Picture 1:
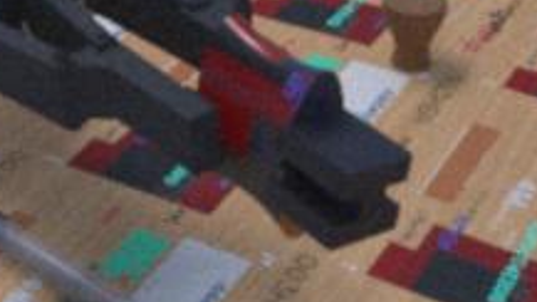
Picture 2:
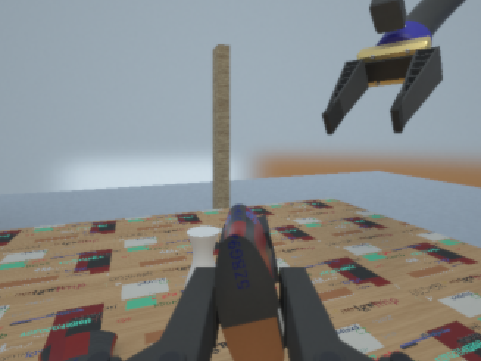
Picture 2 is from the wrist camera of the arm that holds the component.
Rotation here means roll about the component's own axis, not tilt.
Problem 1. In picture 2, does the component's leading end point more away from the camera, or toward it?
Away

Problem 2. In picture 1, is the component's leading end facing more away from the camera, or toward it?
Toward

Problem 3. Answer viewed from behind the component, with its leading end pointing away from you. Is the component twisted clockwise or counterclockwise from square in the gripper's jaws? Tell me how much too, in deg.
Counterclockwise, 12.6°
